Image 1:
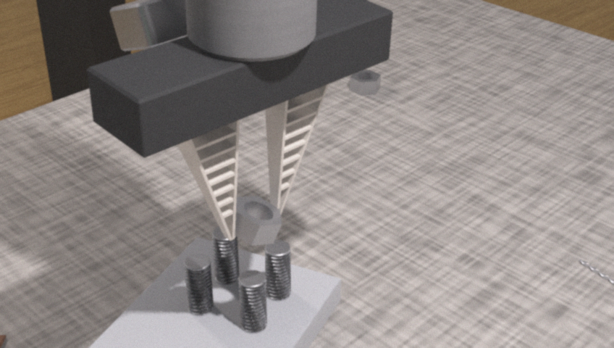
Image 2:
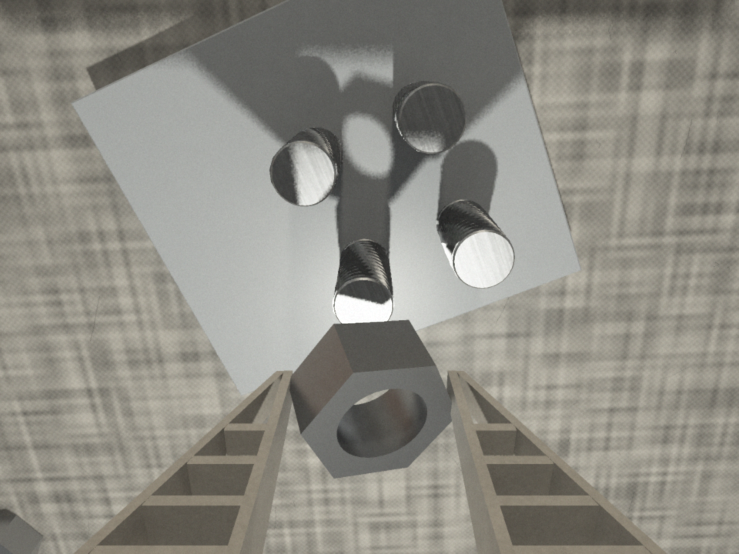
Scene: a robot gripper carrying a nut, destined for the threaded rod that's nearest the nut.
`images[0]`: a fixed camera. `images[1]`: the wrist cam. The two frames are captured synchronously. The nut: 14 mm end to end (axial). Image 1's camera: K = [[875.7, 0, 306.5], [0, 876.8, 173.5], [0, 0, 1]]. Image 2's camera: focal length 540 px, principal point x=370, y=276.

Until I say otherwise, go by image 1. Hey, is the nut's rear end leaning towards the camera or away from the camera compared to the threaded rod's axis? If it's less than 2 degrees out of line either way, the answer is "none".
none
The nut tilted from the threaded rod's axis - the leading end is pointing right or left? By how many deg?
Left, 21 degrees
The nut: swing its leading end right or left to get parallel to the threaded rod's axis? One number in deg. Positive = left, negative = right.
-21
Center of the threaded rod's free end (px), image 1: x=252, y=277
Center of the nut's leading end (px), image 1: x=250, y=230
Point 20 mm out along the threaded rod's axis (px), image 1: x=251, y=249
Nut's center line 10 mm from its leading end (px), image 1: x=256, y=215
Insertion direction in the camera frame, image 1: [0.00, 0.85, 0.52]
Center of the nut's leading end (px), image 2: x=361, y=373
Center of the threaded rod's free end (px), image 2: x=363, y=306
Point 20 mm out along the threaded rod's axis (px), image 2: x=362, y=343
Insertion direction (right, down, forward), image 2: [0.00, -0.35, 0.94]
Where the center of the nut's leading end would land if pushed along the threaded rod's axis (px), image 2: x=363, y=306
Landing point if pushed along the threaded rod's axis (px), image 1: x=252, y=277
